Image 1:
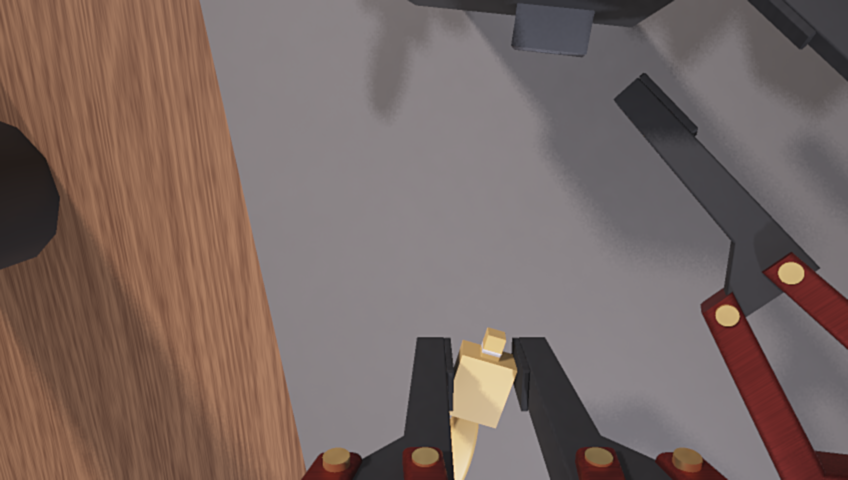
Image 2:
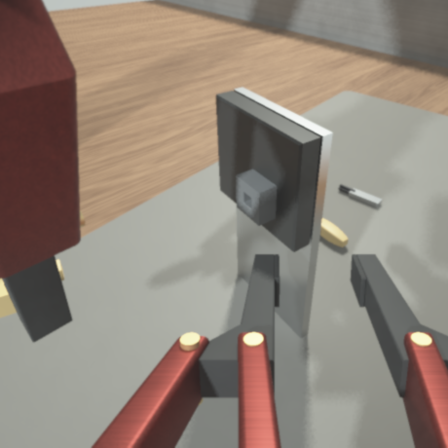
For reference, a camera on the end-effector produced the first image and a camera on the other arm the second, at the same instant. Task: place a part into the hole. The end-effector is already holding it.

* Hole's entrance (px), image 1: (548, 51)
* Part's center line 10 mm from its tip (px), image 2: (23, 280)
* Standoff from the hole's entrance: 66.7 mm
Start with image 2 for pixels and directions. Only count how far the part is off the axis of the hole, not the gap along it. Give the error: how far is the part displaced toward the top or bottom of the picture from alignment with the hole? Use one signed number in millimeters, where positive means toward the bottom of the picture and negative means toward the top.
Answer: -2.0 mm
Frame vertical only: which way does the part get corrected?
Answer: Toward the bottom
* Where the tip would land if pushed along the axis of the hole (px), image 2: (245, 195)
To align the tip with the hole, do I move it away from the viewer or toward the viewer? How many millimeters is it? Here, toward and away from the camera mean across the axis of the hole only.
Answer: Away, 0.5 mm
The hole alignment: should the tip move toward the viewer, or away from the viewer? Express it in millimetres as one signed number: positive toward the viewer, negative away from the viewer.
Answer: -0.5
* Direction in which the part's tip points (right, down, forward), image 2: [0.87, -0.23, 0.43]
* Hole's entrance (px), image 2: (247, 200)
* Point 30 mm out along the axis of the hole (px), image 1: (525, 187)
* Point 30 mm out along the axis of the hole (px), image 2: (176, 229)
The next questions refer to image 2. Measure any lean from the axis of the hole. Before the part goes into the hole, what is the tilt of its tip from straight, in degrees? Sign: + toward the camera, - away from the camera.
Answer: +6.5°
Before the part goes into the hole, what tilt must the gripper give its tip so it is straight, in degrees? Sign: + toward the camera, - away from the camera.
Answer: -6.5°
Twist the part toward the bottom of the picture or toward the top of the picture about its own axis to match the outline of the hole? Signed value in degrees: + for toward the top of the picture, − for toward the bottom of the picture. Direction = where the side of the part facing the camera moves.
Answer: +7.4
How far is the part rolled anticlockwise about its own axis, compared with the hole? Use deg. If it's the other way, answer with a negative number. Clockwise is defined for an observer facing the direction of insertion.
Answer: -7.4
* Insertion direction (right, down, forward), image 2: [0.78, -0.32, 0.54]
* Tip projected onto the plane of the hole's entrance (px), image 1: (544, 51)
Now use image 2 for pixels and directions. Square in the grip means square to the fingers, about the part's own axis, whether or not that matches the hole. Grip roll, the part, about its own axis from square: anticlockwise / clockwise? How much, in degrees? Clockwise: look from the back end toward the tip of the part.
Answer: Anticlockwise, 4.5 degrees
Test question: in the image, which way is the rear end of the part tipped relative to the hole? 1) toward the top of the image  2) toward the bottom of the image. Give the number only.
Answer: 1
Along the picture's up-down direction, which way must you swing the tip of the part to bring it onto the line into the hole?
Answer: Upward
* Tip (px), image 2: (62, 269)
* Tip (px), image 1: (496, 333)
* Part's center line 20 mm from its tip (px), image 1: (473, 400)
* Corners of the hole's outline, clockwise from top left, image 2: (243, 192), (251, 198), (251, 209), (243, 202)
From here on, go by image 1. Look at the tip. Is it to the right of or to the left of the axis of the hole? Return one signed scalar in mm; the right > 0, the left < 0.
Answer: -0.9
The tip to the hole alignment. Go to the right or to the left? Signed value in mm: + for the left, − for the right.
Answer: -0.9
